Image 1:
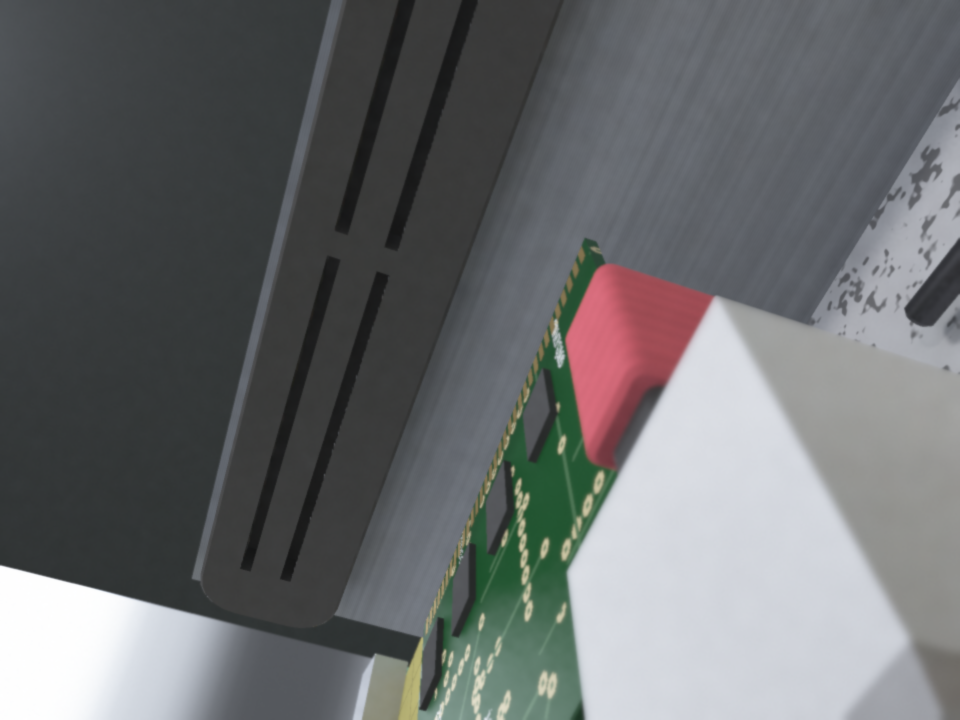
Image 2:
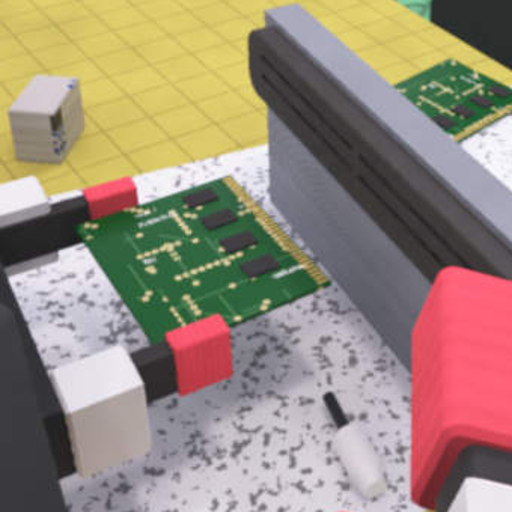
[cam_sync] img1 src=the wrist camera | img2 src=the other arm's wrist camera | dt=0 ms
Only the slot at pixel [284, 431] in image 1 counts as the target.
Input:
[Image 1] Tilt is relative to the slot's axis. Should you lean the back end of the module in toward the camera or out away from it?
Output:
away
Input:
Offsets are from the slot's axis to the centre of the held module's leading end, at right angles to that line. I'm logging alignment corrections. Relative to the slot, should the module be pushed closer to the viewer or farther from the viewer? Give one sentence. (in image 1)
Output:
It should be pushed farther from the viewer.
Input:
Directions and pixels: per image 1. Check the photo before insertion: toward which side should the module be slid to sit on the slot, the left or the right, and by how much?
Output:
The left, 33.3 mm
